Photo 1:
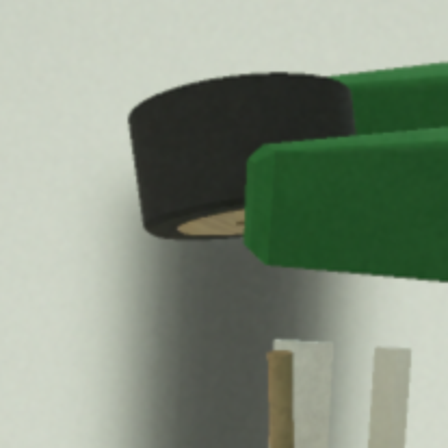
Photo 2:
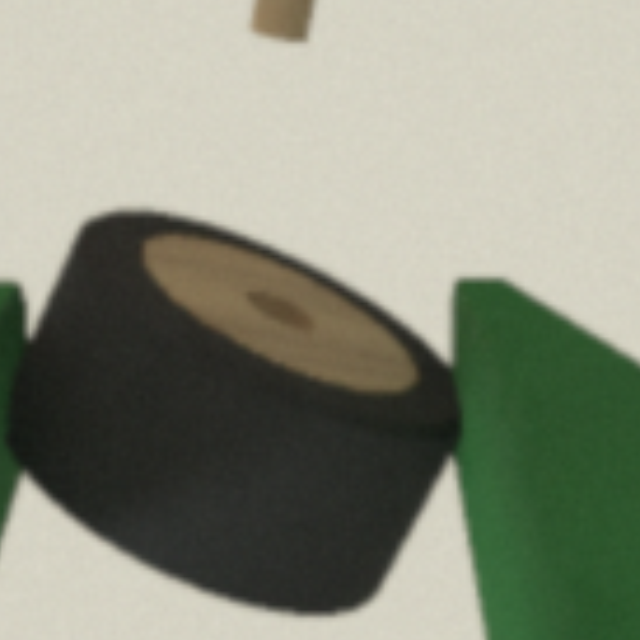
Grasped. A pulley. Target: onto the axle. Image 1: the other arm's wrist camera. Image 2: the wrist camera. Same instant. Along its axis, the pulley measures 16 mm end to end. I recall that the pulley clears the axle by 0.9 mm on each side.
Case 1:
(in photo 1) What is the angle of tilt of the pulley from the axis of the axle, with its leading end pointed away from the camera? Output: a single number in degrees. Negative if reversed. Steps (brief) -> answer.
If it were straight, the pulley would be seen about 86° from end-on
It's seen about 98° from end-on
Its back end leans 98 - 86 = 12° away from the camera, so its leading end points towards the camera
So: -12

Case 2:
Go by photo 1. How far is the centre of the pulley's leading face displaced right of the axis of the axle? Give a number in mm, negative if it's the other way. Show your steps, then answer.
Leading end at [255, 221], axle at [280, 352]
Gap along the axis ≈ 21.1 mm
Pushed straight on, it lands at [259, 361]
Its miss has a component of 21.3 px left
Scale that way ≈ 6.29 px/mm
Offset = 21.3 / 6.29 = 3.4 mm
So: -3.4

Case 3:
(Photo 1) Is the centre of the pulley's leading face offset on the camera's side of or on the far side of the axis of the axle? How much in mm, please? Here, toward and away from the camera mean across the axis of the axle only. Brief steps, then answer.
Photo 1: leading end at [255, 221], axle at [280, 352]
Photo 2: leading end at [281, 310], axle at [278, 35]
Let g be the gap along the axis, d the offset away from photo 1's camera, and s the offset to the right in photo 1
s ≈ -3.4 mm
In photo 1 it looks 19.3 mm out along the axis: 0.98 g + 0.22 d = 19.3
In photo 2 it looks 4.1 mm across the axis (right is positive): -0.91 d + 0.42 s = 4.1
Solving: g = 21.1 mm, d = -6.1 mm
So: Camera's side, 6.1 mm

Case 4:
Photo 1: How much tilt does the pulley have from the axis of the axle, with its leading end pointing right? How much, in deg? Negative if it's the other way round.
6
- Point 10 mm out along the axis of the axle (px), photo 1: [278, 290]
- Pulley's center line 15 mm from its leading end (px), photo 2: [198, 478]
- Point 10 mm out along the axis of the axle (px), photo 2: [251, 174]
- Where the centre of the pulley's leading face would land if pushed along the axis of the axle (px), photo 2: [337, 33]
